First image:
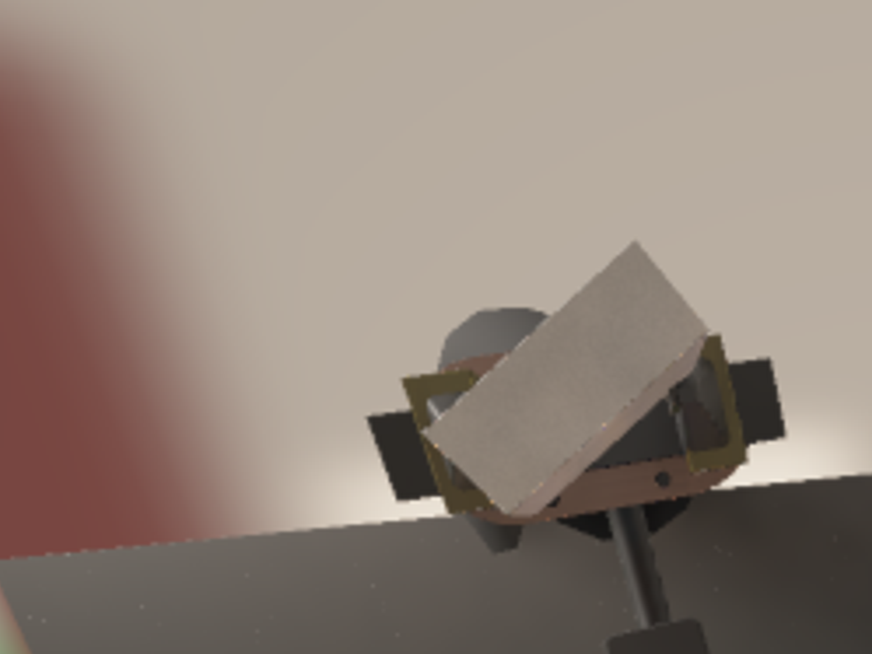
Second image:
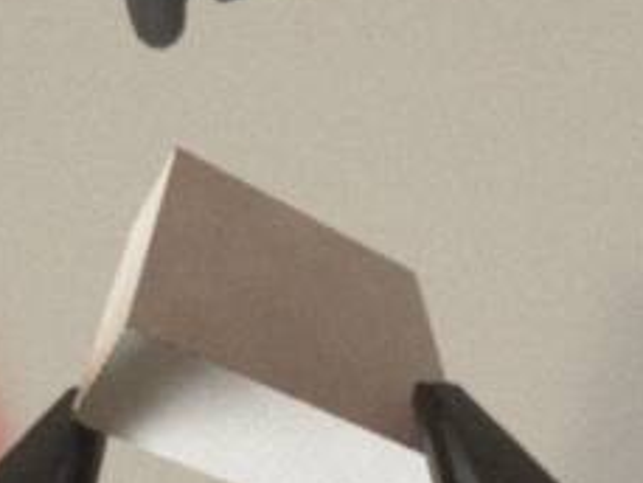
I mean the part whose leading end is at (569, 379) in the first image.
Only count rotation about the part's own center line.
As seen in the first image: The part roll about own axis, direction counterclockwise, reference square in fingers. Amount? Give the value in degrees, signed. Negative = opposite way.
31

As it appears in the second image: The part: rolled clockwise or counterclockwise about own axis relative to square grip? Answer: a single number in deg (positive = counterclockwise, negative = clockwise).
-31

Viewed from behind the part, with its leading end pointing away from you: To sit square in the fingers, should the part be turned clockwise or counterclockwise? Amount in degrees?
31 degrees counterclockwise

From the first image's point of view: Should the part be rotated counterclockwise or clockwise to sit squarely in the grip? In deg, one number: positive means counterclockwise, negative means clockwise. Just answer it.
-31
